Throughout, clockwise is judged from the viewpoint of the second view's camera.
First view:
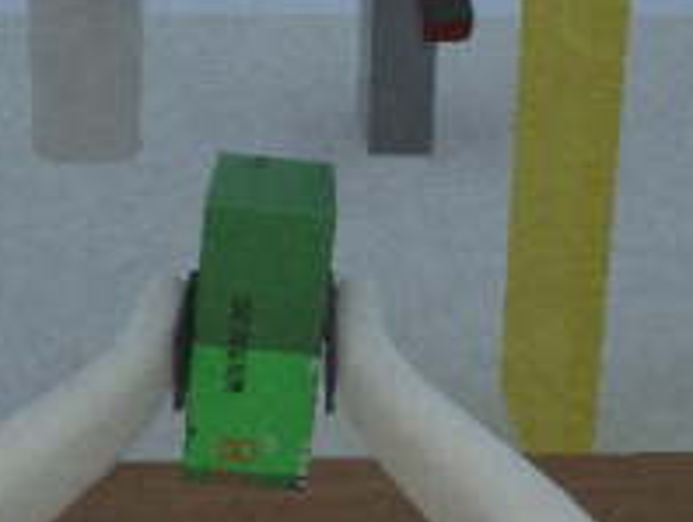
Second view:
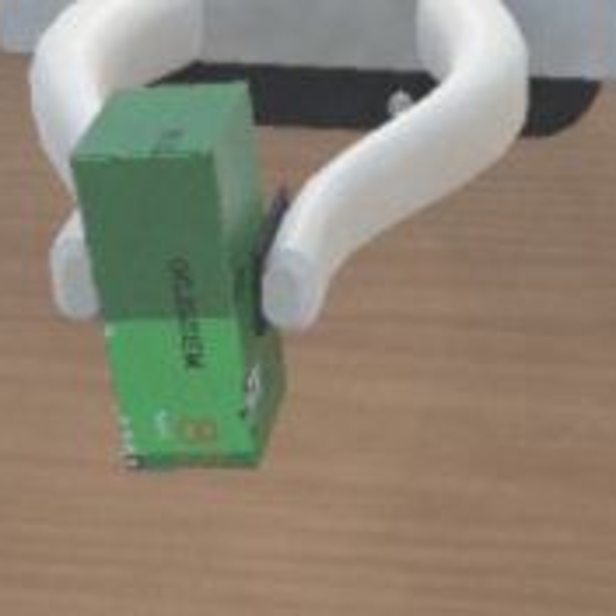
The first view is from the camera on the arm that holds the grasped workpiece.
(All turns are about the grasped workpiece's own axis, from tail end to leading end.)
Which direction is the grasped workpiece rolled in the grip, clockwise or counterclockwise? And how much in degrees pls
Counterclockwise, 5 degrees
